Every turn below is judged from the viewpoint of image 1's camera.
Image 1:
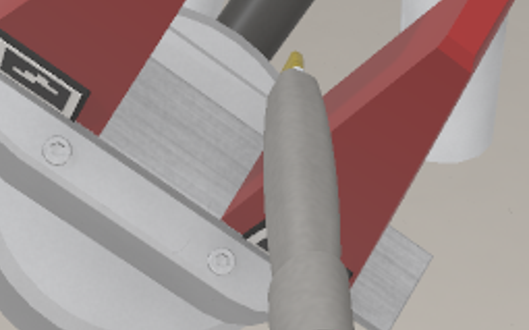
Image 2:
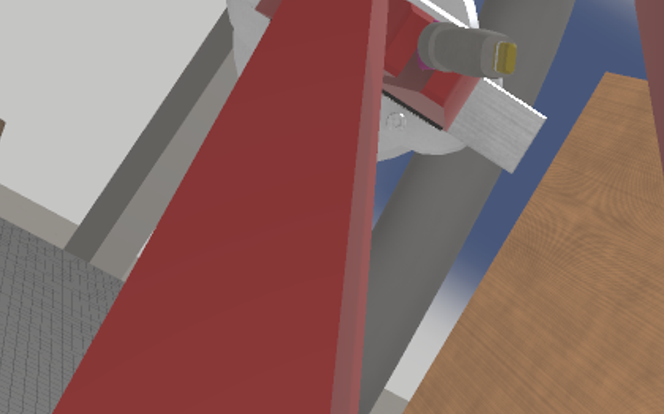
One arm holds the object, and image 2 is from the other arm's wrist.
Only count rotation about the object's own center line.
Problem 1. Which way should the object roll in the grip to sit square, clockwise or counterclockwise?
Counterclockwise
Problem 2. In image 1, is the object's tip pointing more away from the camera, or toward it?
Away
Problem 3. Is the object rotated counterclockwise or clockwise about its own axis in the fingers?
Clockwise
